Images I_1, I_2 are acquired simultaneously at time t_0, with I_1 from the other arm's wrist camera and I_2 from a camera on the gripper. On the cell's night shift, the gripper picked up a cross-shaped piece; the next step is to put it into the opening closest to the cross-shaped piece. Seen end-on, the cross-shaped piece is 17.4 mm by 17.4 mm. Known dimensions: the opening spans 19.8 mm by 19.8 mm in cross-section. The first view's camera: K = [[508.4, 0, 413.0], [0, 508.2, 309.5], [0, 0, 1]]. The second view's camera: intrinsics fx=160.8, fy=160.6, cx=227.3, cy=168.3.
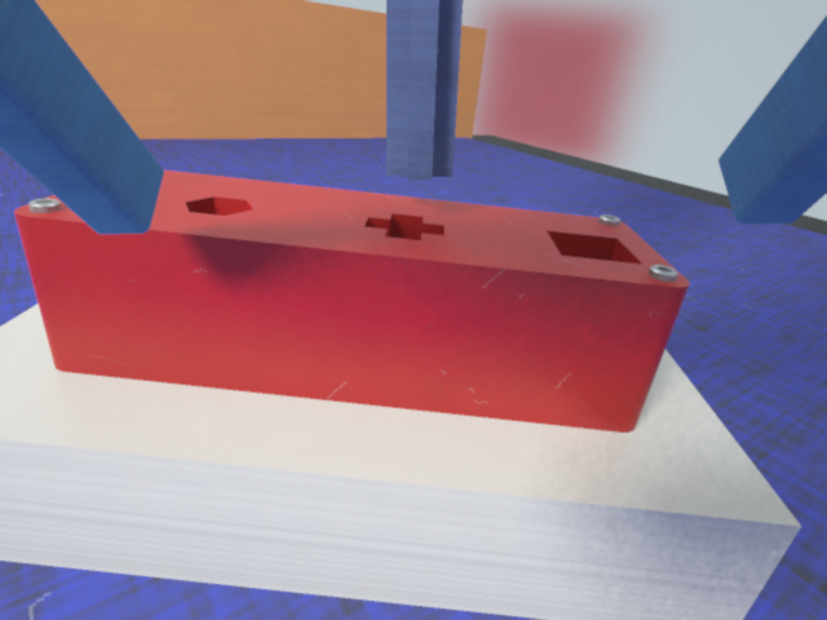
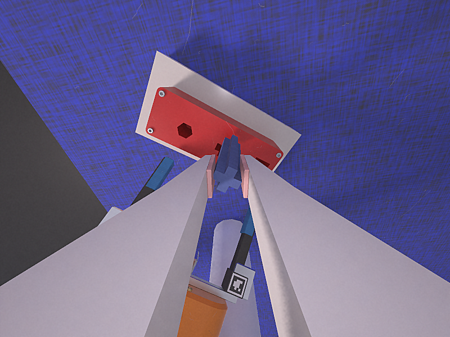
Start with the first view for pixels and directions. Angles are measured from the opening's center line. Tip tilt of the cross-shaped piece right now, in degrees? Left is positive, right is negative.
-4°
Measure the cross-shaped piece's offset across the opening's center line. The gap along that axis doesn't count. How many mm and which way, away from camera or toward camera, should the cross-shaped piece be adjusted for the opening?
14 mm toward the camera.
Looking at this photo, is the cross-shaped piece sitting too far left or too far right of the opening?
It's sitting too far right.
